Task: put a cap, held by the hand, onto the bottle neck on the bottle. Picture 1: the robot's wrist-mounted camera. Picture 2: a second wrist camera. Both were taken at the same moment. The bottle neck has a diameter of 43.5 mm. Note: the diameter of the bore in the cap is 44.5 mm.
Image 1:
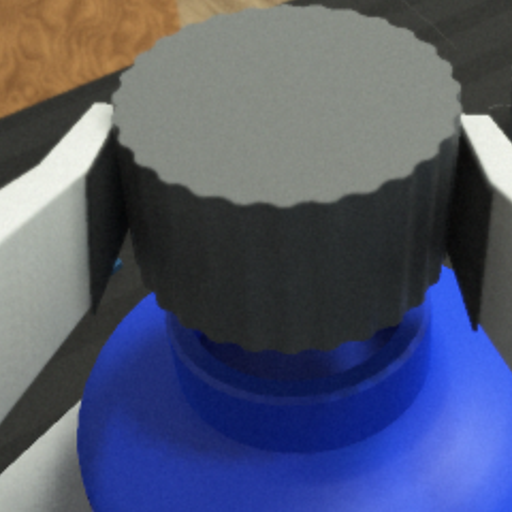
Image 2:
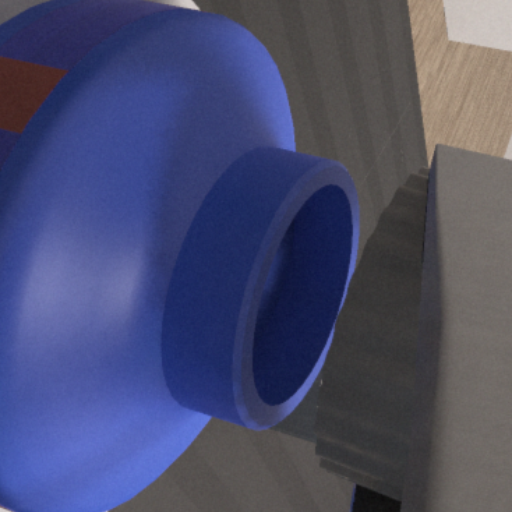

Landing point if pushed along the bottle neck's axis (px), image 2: (307, 292)
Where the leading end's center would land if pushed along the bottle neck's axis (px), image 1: (295, 296)
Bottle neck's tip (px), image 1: (295, 295)
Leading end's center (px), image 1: (288, 233)
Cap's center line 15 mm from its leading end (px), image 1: (286, 157)
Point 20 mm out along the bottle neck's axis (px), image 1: (285, 201)
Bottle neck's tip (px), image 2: (308, 292)
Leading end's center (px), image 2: (386, 314)
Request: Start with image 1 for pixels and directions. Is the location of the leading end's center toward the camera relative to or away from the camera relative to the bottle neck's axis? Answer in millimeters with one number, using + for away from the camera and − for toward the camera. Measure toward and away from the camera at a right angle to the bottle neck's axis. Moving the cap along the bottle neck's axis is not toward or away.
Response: 0
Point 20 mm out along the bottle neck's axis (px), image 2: (424, 323)
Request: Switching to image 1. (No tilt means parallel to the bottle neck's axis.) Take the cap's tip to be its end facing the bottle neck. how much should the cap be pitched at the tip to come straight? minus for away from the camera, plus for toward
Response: +1.5°
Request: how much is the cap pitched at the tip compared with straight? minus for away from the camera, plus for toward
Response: -1.5°
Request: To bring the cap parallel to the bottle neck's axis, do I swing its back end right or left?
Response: Left
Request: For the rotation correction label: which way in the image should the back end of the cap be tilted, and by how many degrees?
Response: Left, 3.2°
